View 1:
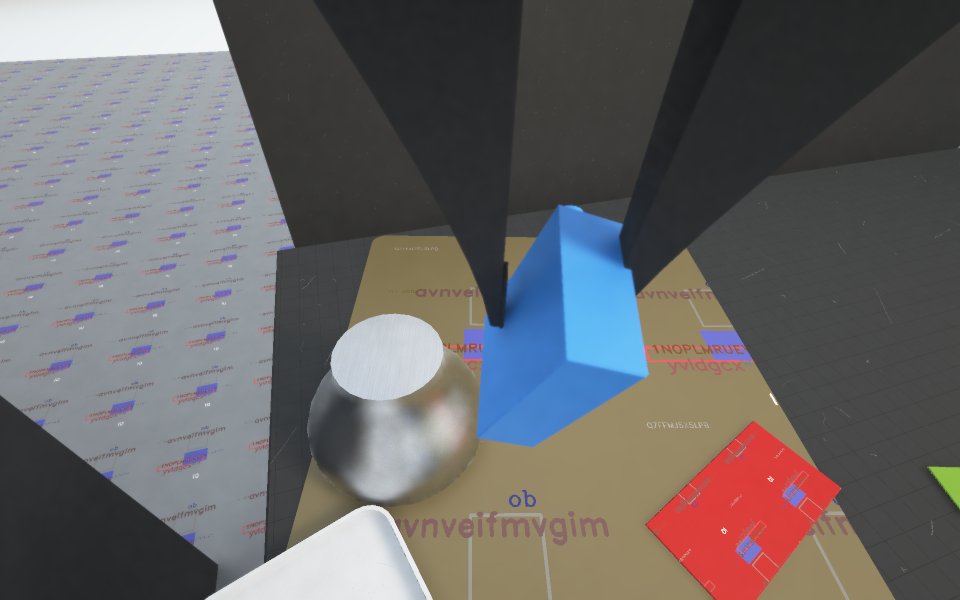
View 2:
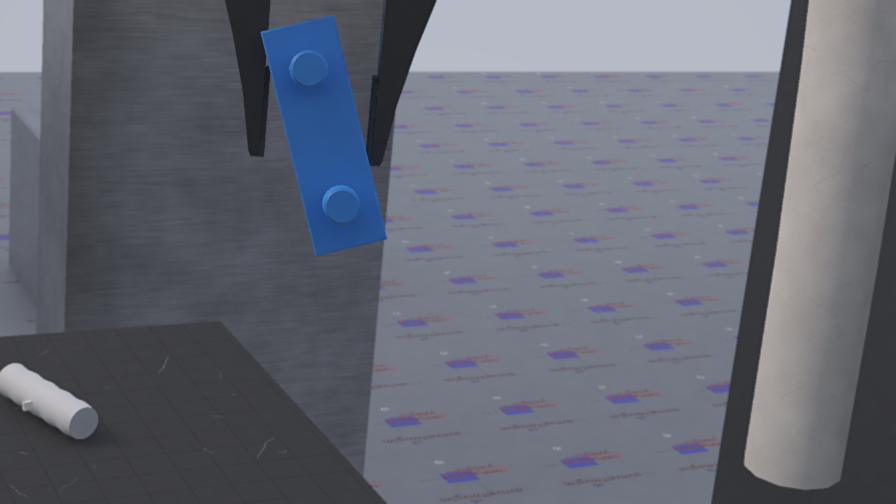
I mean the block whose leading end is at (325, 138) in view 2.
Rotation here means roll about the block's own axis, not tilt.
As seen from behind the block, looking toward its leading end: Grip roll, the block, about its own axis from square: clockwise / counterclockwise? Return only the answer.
Clockwise

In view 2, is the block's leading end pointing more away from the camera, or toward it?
Toward

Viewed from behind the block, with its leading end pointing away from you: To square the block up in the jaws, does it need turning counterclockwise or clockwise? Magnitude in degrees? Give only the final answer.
18° counterclockwise
